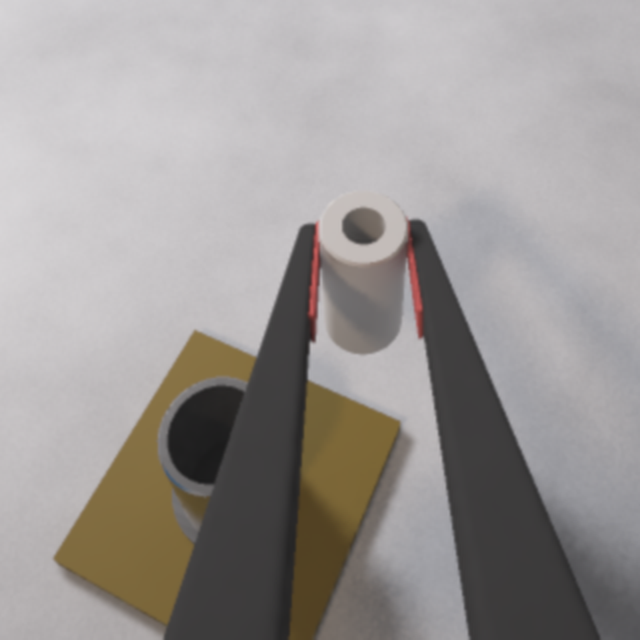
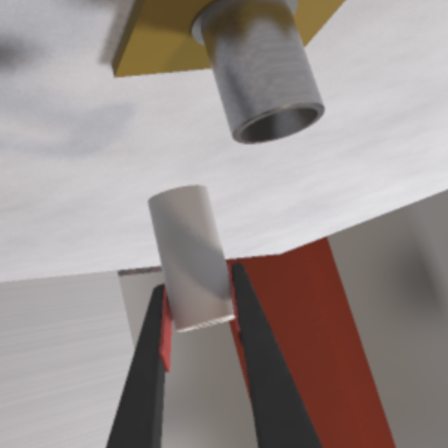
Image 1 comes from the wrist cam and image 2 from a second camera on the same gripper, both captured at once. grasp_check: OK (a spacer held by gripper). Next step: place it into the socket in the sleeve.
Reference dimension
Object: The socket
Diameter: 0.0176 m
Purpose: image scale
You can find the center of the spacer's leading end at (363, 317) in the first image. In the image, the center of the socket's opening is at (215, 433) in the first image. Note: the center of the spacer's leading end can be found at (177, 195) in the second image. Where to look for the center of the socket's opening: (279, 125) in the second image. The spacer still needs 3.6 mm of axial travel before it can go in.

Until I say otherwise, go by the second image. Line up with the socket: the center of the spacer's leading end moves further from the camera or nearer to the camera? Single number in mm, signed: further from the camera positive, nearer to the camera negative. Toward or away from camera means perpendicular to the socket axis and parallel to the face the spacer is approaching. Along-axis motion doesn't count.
-20

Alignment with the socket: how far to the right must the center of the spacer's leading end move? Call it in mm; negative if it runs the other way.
+27

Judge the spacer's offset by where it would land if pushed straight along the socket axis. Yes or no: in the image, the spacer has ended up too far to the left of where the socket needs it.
Yes

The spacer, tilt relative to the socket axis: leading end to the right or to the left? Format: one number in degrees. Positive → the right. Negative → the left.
+1.4

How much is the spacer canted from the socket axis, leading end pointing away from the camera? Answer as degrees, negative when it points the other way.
-0.5

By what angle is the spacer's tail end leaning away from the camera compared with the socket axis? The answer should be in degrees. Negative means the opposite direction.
+0.5
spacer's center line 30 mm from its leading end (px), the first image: (363, 230)
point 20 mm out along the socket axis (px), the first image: (198, 385)
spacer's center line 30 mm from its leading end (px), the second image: (206, 318)
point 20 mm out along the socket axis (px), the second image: (307, 213)
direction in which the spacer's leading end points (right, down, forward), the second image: [-0.23, -0.92, 0.31]
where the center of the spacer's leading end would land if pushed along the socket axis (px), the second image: (174, 181)
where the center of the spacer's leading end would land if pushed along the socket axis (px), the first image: (363, 326)

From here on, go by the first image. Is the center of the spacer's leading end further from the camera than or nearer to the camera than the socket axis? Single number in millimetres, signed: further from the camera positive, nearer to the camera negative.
+14
